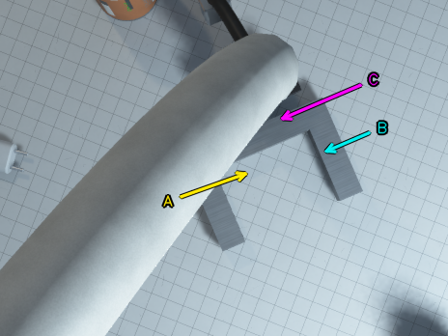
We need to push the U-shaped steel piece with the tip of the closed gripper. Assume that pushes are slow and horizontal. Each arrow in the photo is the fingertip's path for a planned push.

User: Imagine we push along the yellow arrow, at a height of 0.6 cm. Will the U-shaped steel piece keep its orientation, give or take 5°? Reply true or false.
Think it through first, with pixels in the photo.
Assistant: The push goes from (181, 196) to (245, 173).
In the photo, it goes mostly right.
The center of mass is at (266, 162).
The push's line passes through the center of mass.
Pushing right, through the center of mass, slides it with almost no turn.
Answer: true
